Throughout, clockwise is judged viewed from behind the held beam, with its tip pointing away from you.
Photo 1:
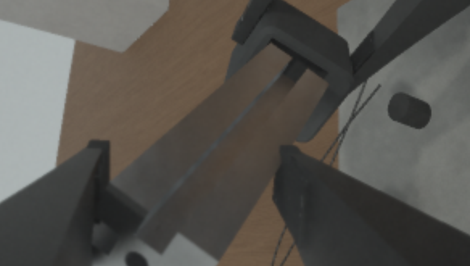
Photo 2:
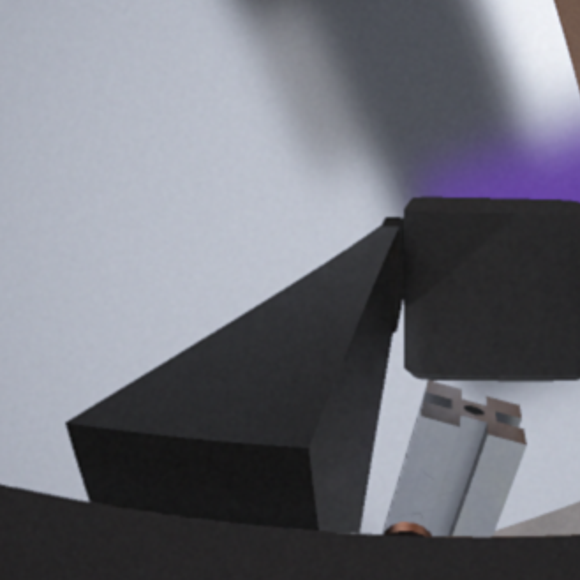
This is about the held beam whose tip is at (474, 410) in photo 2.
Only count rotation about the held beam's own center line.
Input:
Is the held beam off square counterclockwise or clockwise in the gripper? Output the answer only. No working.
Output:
clockwise
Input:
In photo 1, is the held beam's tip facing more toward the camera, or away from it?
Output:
away
